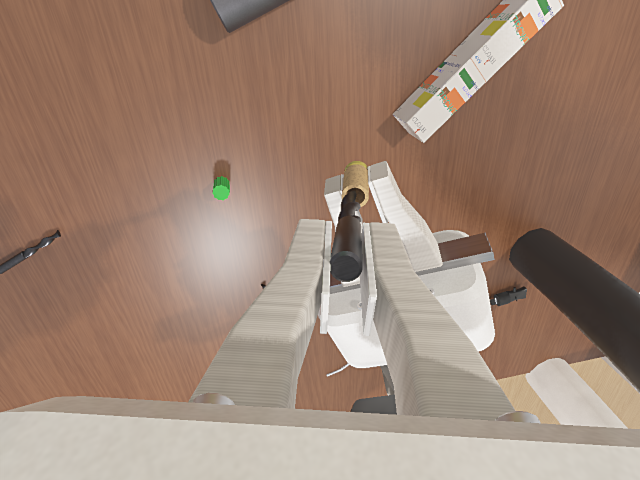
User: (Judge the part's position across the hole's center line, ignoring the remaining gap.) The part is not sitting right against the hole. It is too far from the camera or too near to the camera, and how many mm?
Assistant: Too far from the camera, by 0.8 mm.

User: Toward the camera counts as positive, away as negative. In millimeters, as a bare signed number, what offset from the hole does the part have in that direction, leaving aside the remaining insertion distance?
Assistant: -0.8

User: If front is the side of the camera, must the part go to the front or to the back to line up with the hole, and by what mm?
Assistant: To the front, 0.8 mm.

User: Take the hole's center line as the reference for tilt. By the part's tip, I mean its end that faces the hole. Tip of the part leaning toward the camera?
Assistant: No

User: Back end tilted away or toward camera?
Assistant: toward

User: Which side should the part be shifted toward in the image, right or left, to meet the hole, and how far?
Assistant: Right, 1.5 mm
